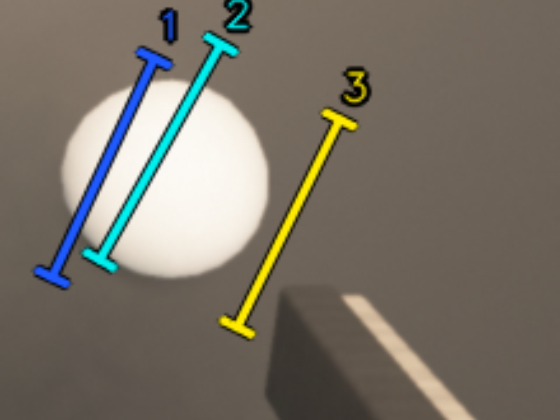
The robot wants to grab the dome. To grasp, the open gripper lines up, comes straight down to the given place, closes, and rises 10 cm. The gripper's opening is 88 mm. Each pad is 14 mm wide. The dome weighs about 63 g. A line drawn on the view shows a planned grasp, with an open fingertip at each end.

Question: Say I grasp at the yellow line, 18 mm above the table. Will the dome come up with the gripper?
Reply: No
